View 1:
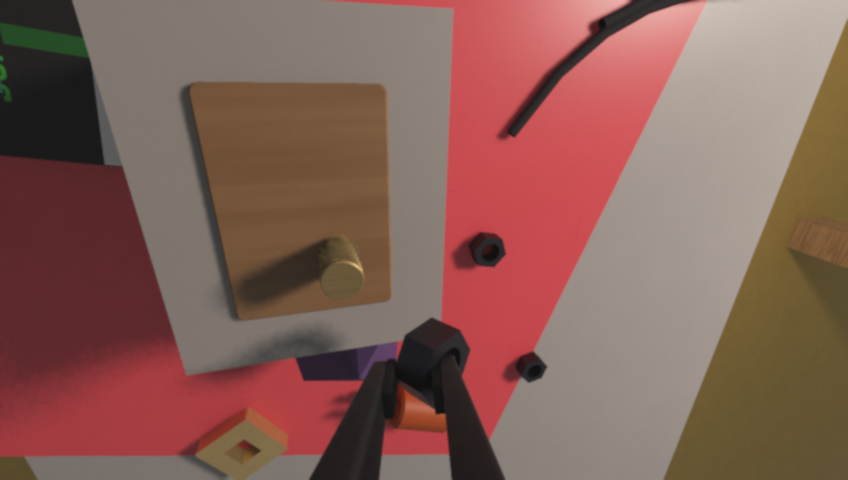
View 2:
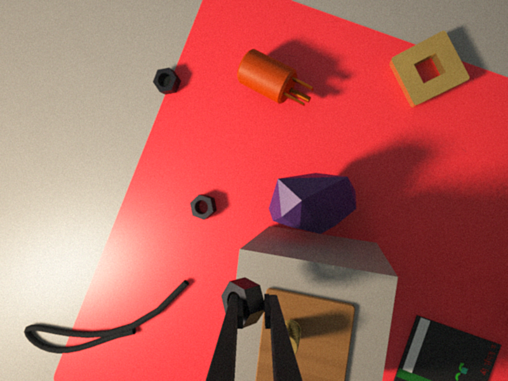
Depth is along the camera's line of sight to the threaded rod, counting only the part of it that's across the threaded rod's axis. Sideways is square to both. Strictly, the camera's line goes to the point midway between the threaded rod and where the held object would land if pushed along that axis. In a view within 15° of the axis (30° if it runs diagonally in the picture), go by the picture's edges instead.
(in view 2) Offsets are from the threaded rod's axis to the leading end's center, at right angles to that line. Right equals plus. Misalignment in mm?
-24.9 mm
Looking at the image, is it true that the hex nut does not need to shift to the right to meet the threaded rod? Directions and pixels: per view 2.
No
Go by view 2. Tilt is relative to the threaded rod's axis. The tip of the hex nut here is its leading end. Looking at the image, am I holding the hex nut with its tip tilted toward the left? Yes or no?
No
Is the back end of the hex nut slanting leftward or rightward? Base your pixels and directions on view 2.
It slants leftward.
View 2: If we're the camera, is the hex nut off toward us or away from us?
toward us
